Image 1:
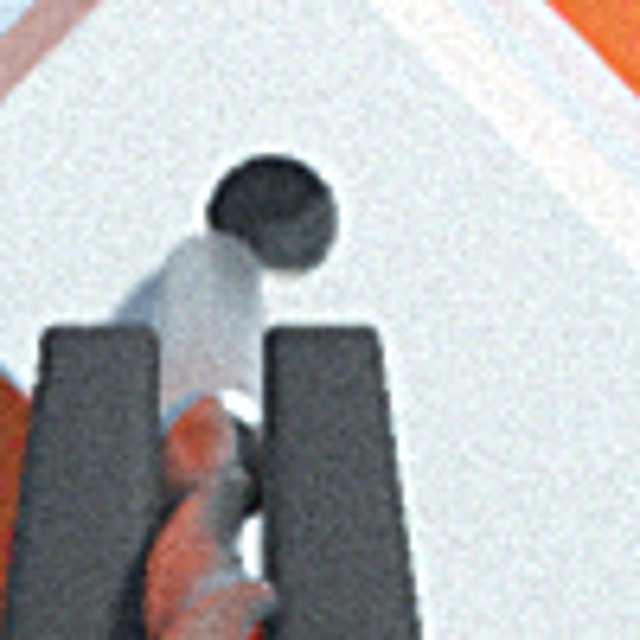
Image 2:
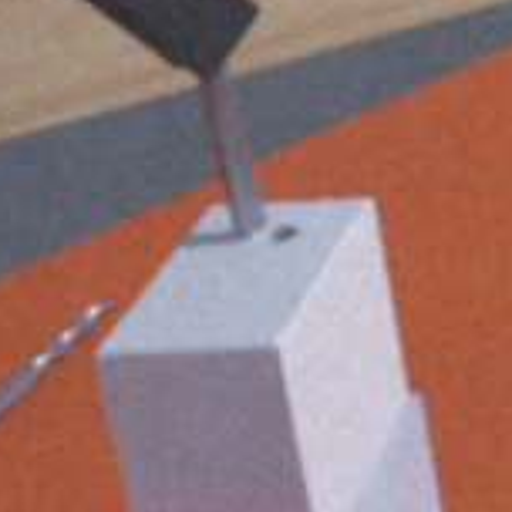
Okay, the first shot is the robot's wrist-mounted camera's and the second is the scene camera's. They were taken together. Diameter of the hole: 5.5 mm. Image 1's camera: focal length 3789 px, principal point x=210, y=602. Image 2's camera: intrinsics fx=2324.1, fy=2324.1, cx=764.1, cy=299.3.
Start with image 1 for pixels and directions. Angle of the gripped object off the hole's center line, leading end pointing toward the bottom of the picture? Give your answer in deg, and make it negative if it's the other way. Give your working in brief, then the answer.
Leading end at x=211, y=279
30 mm back along its center line: x=211, y=501
If it were straight, that would be at x=209, y=467
The difference has a component of 34.4 px toward the bottom of the picture
At about 28.42 px/mm, that's 34.4 / 28.42 = 1.2 mm
Its rear end leans asin(1.2 / 30) = 2° that way, so its leading end points toward the top of the picture
Answer: -2

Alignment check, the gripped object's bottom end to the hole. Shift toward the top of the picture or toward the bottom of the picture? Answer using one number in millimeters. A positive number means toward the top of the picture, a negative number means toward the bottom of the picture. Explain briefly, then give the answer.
Leading end at x=211, y=279, hole at x=270, y=220
Gap along the axis ≈ 1.1 mm
Pushed straight in, it lands at x=211, y=274
Its miss has a component of 53.3 px toward the bottom of the picture
Scale that way ≈ 23.6 px/mm
Offset = 53.3 / 23.6 = 2.3 mm
Answer: 2.3
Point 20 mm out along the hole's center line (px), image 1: x=277, y=328
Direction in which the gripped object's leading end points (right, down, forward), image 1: [0.00, -0.33, 0.94]
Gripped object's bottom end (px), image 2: x=250, y=227
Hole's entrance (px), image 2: x=276, y=234
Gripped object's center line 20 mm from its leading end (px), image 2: x=215, y=83
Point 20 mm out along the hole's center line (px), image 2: x=247, y=88
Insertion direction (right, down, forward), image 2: [0.09, 0.90, 0.42]
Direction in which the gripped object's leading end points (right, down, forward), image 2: [0.12, 0.89, 0.44]
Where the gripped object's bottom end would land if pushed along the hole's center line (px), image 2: x=252, y=235

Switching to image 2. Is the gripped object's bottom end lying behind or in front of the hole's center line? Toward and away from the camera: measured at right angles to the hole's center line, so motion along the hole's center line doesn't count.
Behind
